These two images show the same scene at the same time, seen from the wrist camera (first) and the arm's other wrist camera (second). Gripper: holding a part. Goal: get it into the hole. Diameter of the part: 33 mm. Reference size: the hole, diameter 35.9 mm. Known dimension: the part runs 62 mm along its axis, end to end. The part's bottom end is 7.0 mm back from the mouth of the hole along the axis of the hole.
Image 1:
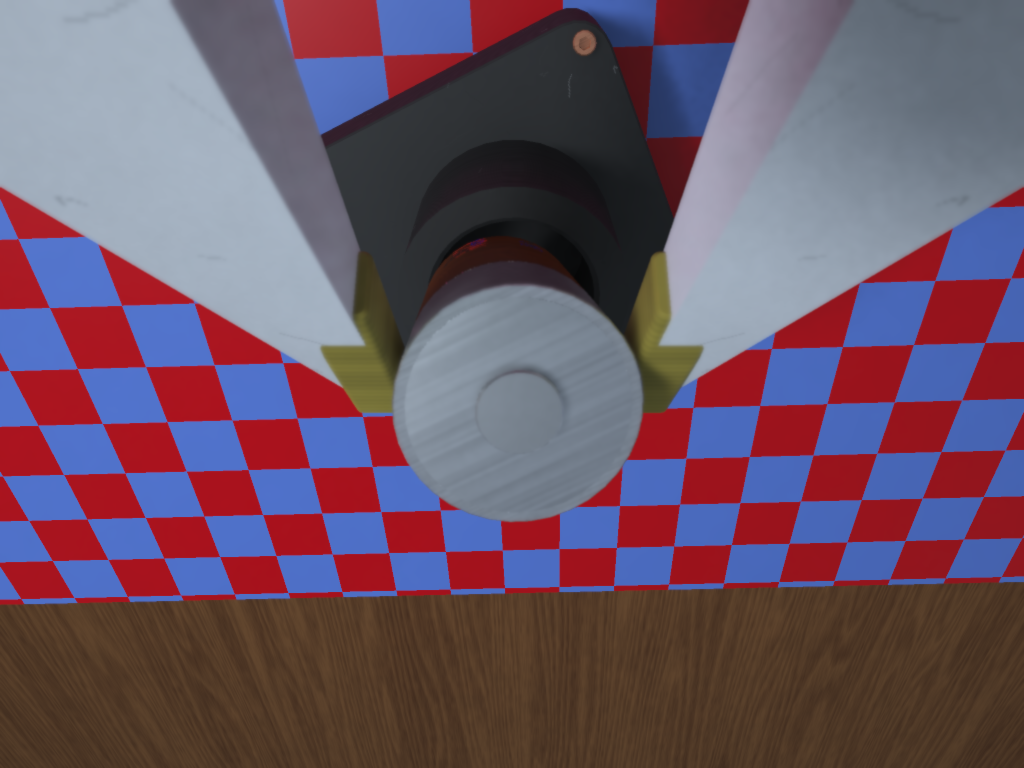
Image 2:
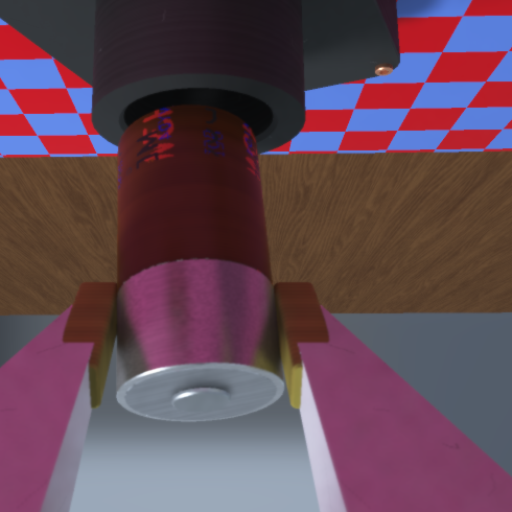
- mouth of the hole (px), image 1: [513, 300]
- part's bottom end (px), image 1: [501, 314]
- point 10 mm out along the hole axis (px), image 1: [513, 322]
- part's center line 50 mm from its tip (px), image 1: [514, 384]
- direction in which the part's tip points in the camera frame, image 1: [-0.05, -0.30, 0.95]
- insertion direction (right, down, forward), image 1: [0.00, -0.56, 0.83]
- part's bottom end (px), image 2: [187, 150]
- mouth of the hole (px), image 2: [198, 123]
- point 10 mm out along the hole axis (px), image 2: [198, 163]
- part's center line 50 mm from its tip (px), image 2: [198, 344]
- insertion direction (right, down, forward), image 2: [0.00, -0.97, 0.23]
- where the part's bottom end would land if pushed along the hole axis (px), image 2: [187, 123]
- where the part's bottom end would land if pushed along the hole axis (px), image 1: [501, 299]

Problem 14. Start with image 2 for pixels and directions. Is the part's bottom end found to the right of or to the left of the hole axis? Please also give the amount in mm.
left, 2.6 mm

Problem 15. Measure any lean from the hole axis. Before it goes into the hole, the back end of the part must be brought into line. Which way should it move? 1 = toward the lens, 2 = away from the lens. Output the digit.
2

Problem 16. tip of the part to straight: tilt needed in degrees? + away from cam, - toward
-17°

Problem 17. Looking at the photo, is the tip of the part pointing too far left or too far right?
It's pointing too far left.

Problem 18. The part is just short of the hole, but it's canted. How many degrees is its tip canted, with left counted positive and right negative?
+3°

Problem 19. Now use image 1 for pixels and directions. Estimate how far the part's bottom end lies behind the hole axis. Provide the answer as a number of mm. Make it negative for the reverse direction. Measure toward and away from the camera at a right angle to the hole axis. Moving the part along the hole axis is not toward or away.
-0.2

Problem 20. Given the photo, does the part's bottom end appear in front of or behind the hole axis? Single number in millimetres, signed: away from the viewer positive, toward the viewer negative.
-0.2

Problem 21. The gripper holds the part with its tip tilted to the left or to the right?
The tip is tilted to the left.

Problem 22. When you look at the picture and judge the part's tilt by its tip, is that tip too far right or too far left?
The tip is too far left.
